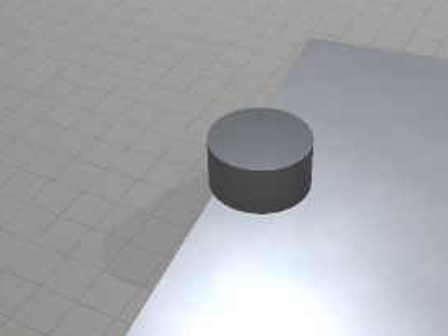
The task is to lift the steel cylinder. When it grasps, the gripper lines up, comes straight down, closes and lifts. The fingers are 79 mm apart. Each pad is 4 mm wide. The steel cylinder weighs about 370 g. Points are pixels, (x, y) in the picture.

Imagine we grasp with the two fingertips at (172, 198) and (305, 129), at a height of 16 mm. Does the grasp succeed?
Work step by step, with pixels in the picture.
Way in: clear.
The fingers overlap it by 9 mm from their tips.
Width at the pads: 48 mm
Once gripped, the pads press on it head-on.
Weight: about 370 g
Center of mass: (259, 158), 0 mm horizontally from the middle of where it's gripped
The pads can hold that.
Answer: Yes
